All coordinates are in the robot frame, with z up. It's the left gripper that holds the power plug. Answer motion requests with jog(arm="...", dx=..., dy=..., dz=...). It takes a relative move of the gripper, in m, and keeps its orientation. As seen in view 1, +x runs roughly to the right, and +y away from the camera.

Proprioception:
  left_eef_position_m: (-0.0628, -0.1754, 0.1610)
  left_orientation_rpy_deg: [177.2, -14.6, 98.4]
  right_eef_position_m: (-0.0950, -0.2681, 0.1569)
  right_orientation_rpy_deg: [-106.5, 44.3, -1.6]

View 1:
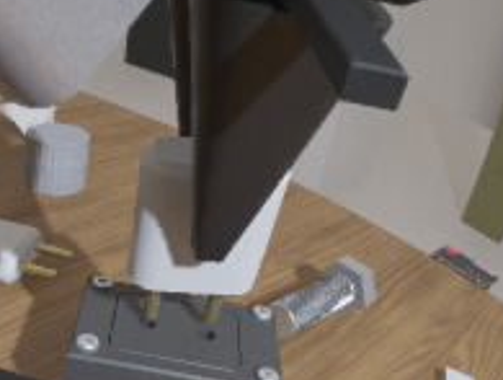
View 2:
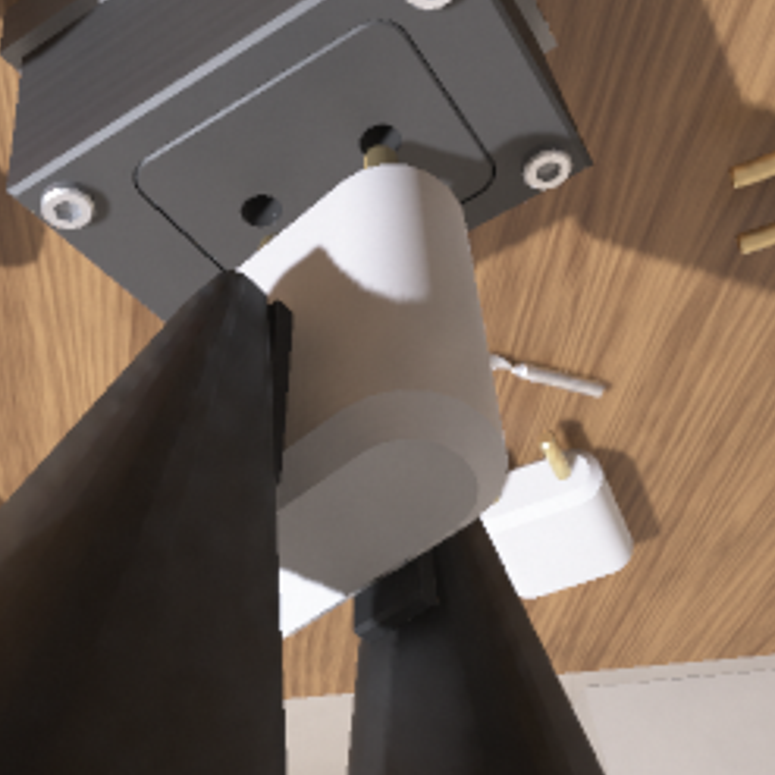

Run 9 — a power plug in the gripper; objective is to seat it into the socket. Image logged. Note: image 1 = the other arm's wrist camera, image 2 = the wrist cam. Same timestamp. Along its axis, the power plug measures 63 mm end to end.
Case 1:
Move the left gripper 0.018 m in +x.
jog(arm="left", dx=0.0180, dy=0.0000, dz=0.0000)
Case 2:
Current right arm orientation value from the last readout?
[-106.5, 44.3, -1.6]
